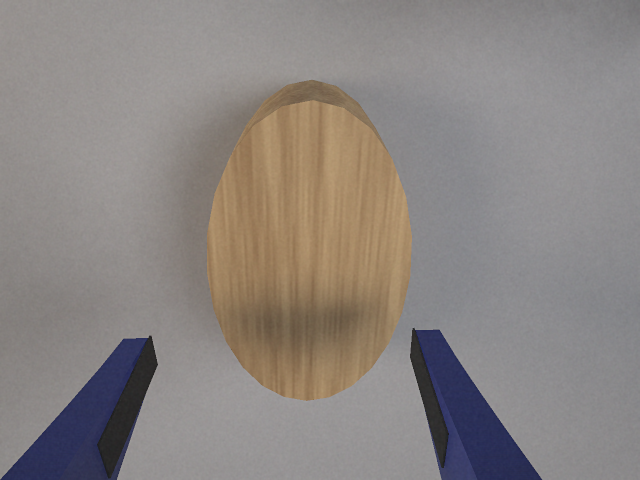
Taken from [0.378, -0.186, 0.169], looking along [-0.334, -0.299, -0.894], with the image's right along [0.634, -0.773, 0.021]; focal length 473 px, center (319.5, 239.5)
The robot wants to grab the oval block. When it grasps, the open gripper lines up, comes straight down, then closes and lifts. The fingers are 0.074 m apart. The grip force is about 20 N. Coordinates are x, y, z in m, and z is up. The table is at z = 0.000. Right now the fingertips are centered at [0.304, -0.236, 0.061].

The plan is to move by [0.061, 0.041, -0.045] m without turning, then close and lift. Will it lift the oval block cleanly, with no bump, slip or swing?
No.

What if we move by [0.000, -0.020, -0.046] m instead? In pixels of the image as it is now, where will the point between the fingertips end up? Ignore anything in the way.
[329, 294]

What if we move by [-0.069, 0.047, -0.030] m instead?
[70, 348]

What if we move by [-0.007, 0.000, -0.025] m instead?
[274, 310]

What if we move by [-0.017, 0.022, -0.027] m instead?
[203, 293]
